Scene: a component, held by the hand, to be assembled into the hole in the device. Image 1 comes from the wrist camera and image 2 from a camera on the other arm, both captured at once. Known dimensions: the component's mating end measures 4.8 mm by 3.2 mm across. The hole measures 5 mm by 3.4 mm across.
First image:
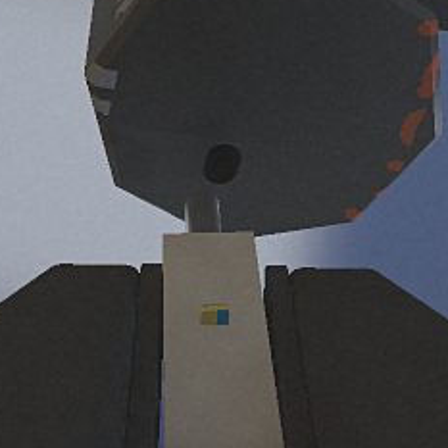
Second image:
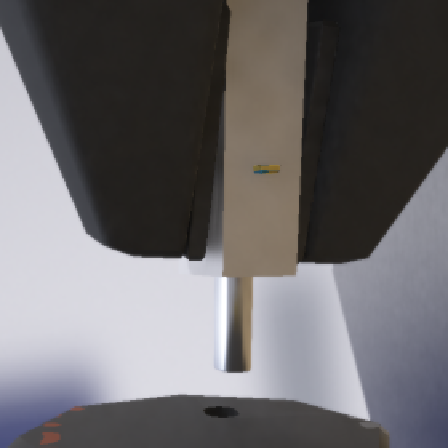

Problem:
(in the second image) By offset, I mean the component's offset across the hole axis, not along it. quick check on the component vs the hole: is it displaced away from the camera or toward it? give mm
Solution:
away from the camera, 2.9 mm

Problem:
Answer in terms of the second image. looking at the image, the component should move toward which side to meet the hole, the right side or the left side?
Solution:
the left side

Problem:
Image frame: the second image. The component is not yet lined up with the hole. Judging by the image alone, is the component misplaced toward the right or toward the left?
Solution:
Toward the right

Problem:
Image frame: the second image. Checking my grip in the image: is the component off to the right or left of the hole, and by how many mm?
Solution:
Right, 1.1 mm
